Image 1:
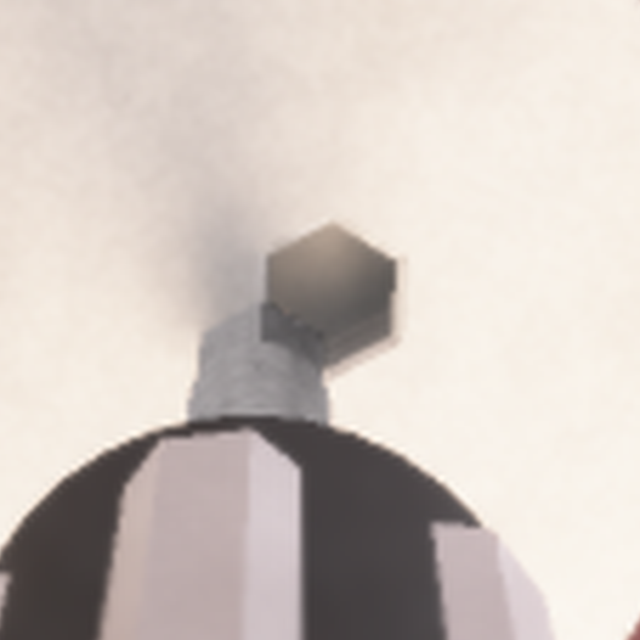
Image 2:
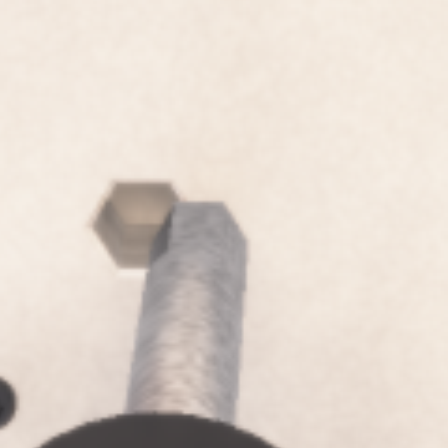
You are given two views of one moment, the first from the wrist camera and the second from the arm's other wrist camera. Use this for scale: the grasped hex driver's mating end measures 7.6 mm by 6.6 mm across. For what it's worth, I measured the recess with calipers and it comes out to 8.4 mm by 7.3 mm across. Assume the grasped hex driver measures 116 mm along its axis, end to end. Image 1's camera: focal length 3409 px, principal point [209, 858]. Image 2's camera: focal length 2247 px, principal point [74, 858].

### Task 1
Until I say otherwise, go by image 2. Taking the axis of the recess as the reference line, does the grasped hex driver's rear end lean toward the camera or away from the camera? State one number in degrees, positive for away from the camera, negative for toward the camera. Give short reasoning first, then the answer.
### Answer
Tip at [200, 240]
30 mm back along its center line: [180, 413]
If it were straight, that would be at [184, 432]
The difference has a component of 17.9 px toward the camera
At about 13.24 px/mm, that's 17.9 / 13.24 = 1.4 mm
Its rear end leans asin(1.4 / 30) = 3° that way, so its tip points away from the camera
So: -3
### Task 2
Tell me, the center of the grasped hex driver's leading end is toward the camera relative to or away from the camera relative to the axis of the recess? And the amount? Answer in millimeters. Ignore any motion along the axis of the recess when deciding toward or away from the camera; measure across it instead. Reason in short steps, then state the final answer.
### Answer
Tip at [200, 240], recess at [143, 229]
Gap along the axis ≈ 4.1 mm
Pushed straight in, it lands at [201, 218]
Its miss has a component of 16.7 px toward the camera
Scale that way ≈ 11.95 px/mm
Offset = 16.7 / 11.95 = 1.4 mm
So: Toward, 1.4 mm
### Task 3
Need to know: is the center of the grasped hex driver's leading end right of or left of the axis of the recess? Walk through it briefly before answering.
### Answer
Tip at [200, 240], recess at [143, 229]
Gap along the axis ≈ 4.1 mm
Pushed straight in, it lands at [201, 218]
Its miss has a component of 56.9 px right
Scale that way ≈ 12.61 px/mm
Offset = 56.9 / 12.61 = 4.5 mm
So: Right
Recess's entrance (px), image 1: [329, 297]
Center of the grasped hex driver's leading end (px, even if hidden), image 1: [260, 365]
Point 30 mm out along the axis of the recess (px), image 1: [316, 419]
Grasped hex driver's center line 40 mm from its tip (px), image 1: [253, 589]
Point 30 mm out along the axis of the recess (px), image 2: [120, 414]
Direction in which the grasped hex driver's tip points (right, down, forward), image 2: [0.09, -0.60, 0.79]
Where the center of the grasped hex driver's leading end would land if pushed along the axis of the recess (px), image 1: [263, 350]
